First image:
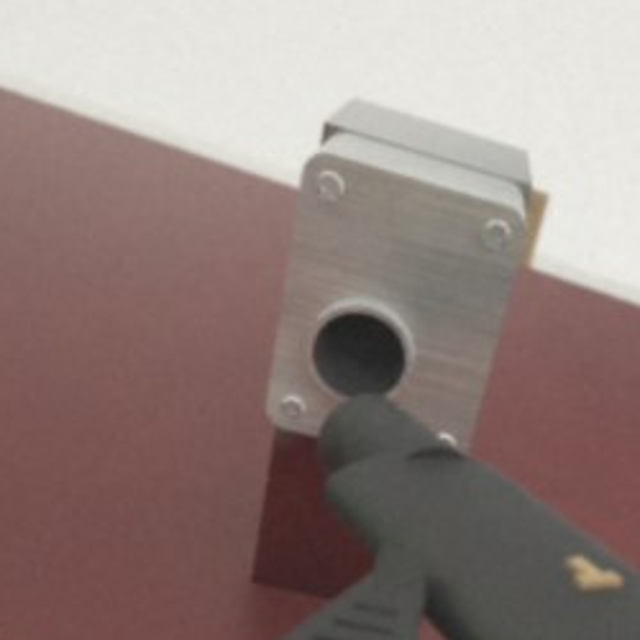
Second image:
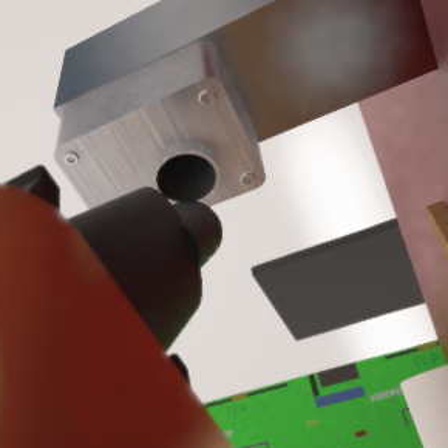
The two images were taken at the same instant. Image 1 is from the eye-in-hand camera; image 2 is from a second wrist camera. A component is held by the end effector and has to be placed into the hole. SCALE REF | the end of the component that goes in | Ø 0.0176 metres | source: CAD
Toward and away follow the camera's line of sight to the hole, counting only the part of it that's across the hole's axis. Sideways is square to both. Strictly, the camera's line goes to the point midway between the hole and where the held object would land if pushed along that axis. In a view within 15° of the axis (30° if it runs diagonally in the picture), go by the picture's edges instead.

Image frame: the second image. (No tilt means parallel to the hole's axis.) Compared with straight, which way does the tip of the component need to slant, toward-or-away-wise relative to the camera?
Toward the camera
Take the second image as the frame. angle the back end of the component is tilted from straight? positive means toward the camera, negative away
+27.1°
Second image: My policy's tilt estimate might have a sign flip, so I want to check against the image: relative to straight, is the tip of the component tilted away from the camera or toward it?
The tip is tilted away from the camera.
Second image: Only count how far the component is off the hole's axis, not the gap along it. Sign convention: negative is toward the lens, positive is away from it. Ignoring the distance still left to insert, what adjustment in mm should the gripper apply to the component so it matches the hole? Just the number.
6
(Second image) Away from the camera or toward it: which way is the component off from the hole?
toward
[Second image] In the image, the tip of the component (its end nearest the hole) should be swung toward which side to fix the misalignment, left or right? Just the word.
left
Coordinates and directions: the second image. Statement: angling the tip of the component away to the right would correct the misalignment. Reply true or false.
false
